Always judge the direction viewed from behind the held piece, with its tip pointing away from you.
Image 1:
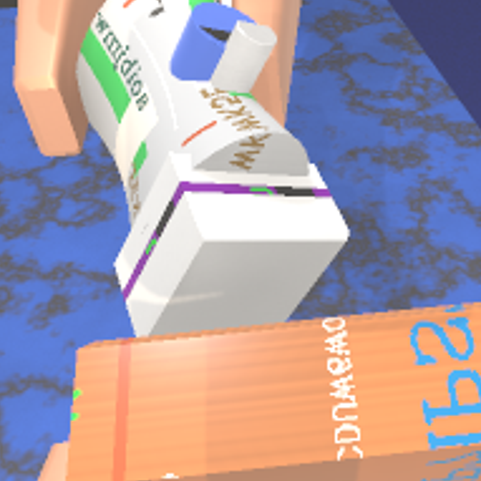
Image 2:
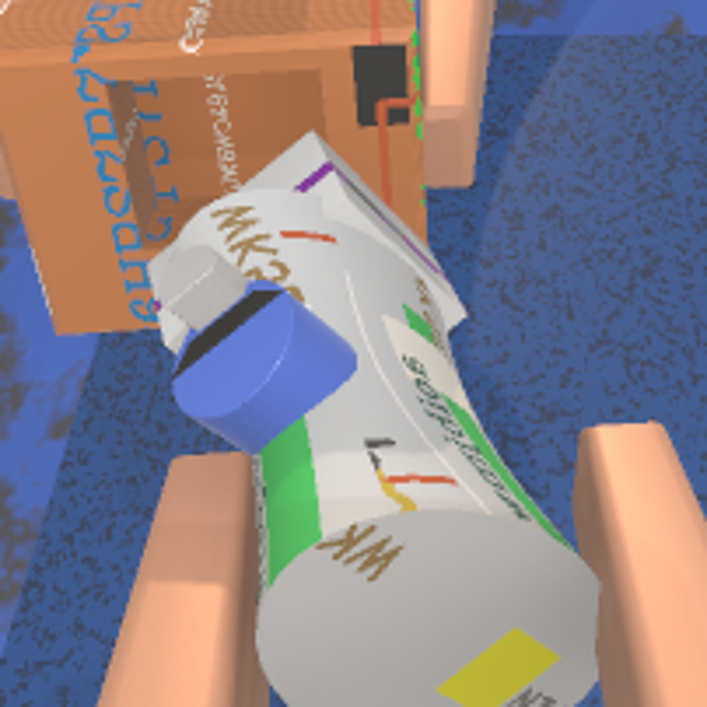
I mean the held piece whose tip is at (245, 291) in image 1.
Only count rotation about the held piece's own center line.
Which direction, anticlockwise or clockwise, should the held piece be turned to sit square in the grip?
clockwise
